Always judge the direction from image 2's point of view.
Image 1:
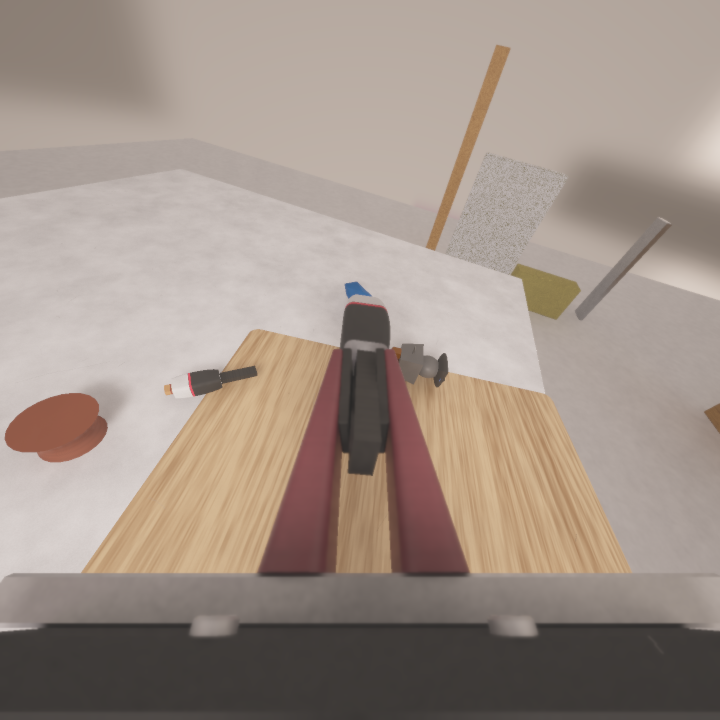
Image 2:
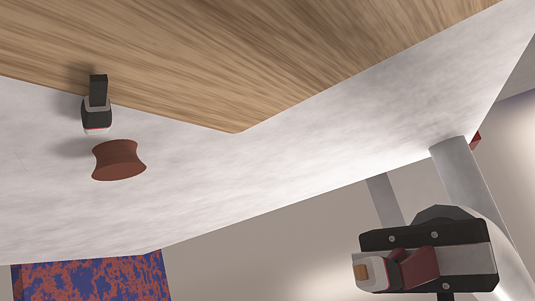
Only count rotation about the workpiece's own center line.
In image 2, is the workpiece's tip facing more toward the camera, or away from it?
Toward
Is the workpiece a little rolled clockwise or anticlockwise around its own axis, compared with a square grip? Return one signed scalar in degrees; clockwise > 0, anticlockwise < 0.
-8
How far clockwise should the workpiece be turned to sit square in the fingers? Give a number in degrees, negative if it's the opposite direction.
+8
